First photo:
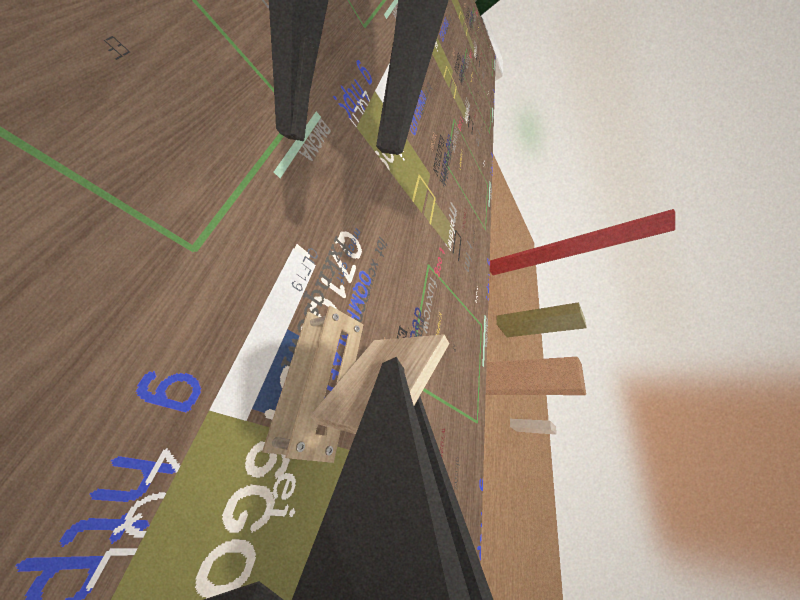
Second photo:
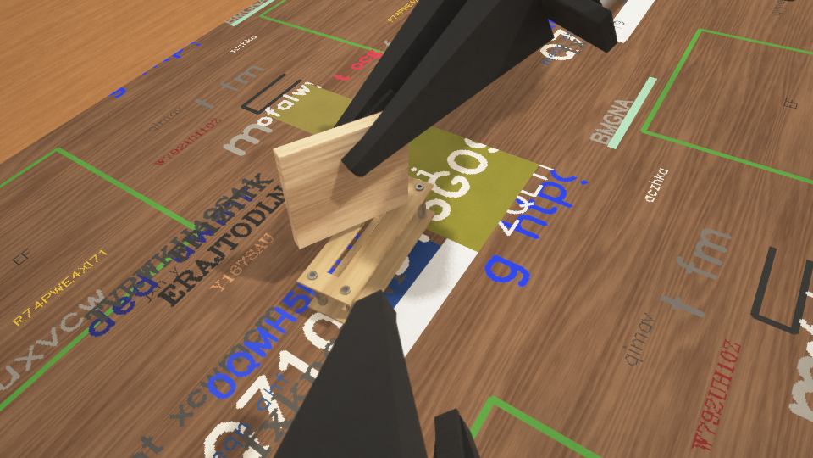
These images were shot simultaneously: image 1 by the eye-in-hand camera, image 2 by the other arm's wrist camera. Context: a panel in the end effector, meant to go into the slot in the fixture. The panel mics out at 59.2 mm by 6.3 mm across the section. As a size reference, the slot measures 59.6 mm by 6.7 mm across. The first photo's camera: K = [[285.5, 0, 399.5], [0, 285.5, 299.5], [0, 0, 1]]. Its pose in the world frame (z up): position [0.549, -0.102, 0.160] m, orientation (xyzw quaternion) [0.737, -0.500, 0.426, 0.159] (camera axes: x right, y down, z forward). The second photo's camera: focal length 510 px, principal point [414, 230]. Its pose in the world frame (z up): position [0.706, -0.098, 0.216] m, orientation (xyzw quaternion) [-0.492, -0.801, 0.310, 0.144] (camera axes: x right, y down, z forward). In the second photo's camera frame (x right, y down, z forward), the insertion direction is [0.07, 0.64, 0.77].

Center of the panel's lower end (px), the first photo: [348, 377]
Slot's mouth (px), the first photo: [334, 378]
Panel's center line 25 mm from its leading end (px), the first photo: [377, 379]
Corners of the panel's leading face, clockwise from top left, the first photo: [373, 340], [378, 347], [316, 424], [309, 415]
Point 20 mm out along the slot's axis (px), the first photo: [358, 377]
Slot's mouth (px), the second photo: [365, 229]
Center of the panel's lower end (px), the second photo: [353, 221]
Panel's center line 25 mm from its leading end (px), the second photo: [349, 183]
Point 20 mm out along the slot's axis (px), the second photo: [359, 202]
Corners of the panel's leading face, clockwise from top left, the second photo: [294, 240], [401, 195], [407, 203], [299, 249]
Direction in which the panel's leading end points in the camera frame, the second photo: [-0.02, 0.67, 0.74]
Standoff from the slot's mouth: 5.9 mm
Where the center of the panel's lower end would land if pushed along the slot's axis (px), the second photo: [355, 229]
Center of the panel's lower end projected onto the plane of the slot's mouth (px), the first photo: [341, 377]
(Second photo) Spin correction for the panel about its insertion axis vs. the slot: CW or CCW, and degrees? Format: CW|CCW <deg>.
CCW 29
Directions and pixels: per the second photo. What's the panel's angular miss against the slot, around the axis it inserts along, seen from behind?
29 degrees clockwise
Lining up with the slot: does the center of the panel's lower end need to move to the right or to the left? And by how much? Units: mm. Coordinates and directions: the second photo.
5.1 mm right
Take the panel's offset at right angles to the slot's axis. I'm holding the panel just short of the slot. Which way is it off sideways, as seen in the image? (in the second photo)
Left.
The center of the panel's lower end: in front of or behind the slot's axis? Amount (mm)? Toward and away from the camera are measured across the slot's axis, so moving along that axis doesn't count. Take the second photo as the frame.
2.0 mm behind
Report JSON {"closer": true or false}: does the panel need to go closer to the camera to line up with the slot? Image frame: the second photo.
{"closer": true}
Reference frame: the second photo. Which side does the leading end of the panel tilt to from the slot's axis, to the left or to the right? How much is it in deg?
6° left
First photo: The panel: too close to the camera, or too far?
Too far
